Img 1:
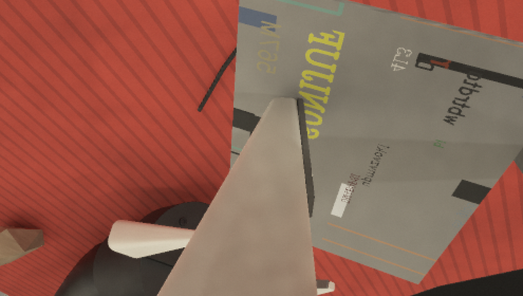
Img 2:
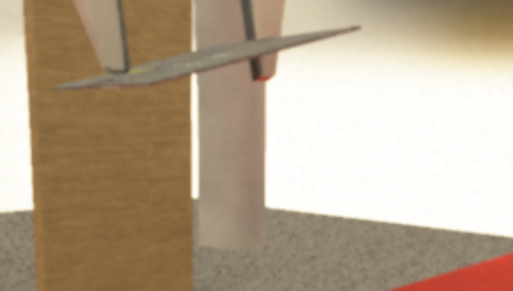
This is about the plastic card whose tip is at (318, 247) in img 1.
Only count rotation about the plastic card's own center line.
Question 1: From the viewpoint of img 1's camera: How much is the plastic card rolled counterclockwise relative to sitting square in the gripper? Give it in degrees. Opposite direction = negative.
-16
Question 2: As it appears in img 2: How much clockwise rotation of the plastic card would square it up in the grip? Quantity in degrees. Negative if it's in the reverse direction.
16
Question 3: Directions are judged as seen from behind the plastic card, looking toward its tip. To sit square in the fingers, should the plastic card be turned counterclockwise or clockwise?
counterclockwise
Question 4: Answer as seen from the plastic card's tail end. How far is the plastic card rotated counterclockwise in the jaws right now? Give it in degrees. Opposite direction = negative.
-16
